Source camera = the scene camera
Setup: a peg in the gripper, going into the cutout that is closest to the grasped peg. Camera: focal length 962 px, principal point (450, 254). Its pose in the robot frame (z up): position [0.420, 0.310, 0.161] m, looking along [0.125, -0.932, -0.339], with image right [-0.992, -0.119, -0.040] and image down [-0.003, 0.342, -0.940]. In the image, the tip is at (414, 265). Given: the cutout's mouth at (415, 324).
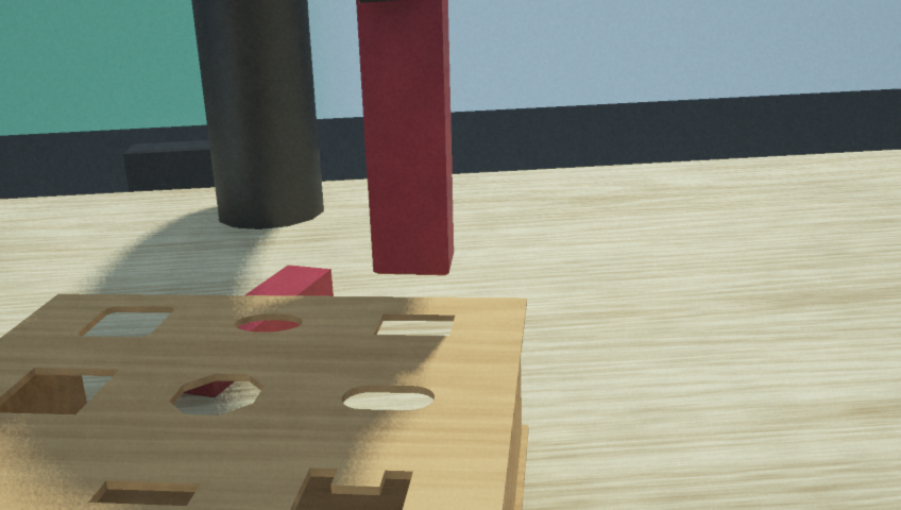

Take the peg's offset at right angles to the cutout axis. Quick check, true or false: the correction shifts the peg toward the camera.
True
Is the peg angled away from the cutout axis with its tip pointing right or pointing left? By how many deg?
Left, 1°
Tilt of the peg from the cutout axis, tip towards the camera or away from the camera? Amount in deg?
Away, 5°
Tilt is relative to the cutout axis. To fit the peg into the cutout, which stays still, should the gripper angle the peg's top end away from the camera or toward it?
Angle the top end 5 degrees away from the camera.
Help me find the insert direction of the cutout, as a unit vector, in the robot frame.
[0.00, 0.00, -1.00]
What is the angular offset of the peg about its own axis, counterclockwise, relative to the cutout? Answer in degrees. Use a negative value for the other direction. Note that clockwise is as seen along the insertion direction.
1
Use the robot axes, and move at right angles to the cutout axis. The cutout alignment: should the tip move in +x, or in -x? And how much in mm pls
+x, 0.5 mm
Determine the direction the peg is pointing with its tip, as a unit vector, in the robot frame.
[0.03, -0.08, -1.00]
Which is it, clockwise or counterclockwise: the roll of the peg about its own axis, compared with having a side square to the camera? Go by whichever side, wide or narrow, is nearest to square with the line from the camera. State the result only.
Clockwise
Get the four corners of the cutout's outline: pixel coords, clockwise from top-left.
(383, 314), (455, 314), (449, 335), (373, 334)
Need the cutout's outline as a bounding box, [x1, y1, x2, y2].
[373, 314, 455, 335]
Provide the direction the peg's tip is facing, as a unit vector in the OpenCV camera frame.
[0.02, 0.91, 0.42]
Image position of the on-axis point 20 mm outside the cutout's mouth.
(411, 260)
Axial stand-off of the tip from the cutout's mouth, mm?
17.8 mm
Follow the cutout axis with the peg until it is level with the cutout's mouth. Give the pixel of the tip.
(417, 322)
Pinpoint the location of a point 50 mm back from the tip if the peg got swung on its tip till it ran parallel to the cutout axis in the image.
(404, 92)
